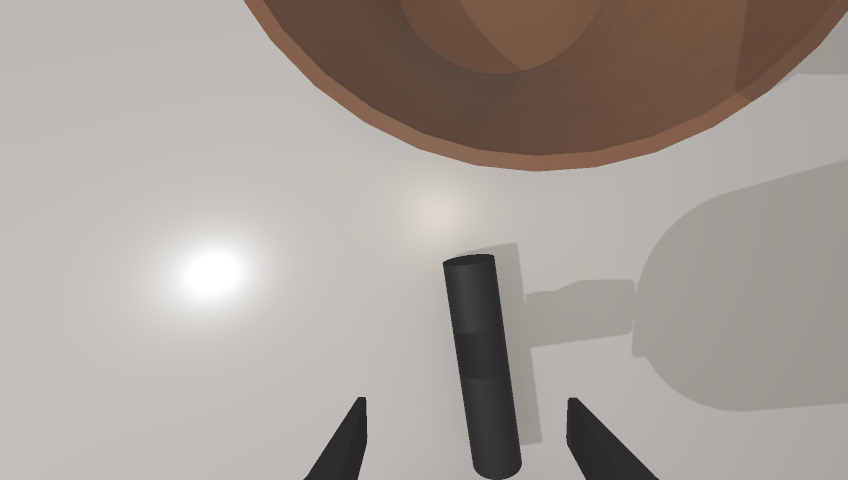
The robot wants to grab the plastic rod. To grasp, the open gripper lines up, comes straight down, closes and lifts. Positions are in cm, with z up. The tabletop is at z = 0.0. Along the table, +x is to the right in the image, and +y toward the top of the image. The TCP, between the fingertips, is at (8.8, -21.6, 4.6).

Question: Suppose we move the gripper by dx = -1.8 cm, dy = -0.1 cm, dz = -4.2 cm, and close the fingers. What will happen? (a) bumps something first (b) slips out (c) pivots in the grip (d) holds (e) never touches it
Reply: a
